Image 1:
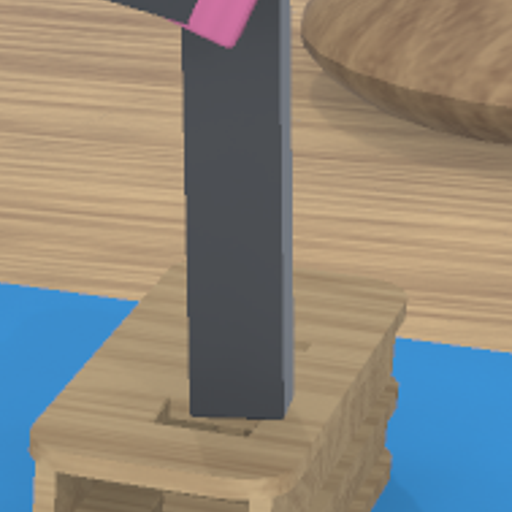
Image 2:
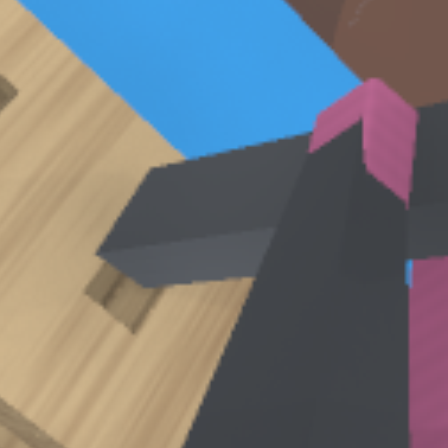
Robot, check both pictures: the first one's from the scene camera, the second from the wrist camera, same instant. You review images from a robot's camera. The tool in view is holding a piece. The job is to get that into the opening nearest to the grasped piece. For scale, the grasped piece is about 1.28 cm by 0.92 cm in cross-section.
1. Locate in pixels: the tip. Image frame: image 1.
(242, 408)
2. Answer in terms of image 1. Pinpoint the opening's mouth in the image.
(207, 416)
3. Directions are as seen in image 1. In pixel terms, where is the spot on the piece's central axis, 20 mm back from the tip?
(240, 269)
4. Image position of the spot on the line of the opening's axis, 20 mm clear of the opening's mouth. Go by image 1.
(217, 278)
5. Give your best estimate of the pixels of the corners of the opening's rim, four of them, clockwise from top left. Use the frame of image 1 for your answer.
(170, 397), (264, 411), (246, 436), (151, 421)
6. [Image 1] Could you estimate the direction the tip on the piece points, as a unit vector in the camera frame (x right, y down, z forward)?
[0.08, 0.92, 0.39]
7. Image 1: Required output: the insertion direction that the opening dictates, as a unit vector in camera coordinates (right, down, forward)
[0.00, 0.91, 0.41]
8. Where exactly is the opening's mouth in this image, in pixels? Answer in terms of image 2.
(142, 267)
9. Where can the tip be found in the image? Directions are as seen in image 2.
(145, 227)
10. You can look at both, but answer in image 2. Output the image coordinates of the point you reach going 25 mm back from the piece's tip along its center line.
(244, 210)
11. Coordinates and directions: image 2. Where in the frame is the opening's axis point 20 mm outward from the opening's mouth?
(227, 244)
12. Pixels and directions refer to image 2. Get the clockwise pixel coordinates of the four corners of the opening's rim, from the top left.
(147, 204), (192, 245), (136, 333), (86, 290)
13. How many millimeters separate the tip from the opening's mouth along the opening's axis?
0.7 mm
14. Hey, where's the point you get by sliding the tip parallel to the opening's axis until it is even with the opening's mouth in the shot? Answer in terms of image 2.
(143, 228)
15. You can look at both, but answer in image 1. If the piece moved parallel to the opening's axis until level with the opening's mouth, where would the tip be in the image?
(241, 412)
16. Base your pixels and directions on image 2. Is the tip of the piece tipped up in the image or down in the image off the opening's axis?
up
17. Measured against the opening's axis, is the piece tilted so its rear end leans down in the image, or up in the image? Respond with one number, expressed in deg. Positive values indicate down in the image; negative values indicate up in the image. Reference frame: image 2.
4
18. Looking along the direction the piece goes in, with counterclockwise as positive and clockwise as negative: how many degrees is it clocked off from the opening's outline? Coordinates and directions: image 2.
5°
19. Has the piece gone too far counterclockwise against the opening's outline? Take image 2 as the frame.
Yes
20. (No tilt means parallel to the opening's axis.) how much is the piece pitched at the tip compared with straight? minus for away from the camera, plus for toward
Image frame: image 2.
-3°
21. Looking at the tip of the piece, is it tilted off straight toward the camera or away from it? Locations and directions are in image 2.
Away
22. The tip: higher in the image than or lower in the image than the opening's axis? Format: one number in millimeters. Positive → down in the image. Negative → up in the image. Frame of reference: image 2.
-5.0
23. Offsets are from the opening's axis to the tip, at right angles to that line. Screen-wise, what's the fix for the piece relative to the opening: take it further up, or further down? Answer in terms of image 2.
Take it further down on the screen.
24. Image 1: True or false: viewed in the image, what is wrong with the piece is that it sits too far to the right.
True
